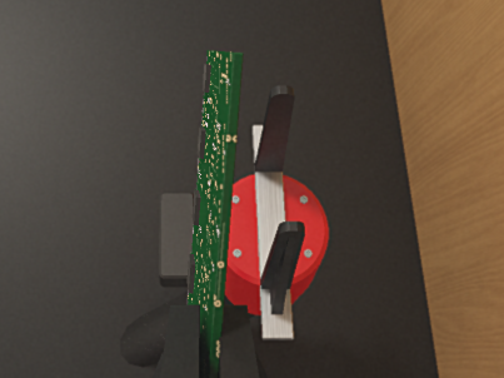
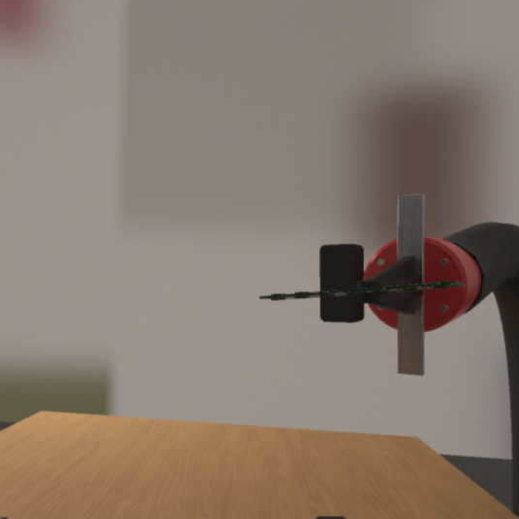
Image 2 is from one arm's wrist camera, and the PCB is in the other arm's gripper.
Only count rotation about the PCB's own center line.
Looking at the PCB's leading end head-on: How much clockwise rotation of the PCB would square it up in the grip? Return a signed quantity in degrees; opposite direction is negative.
6
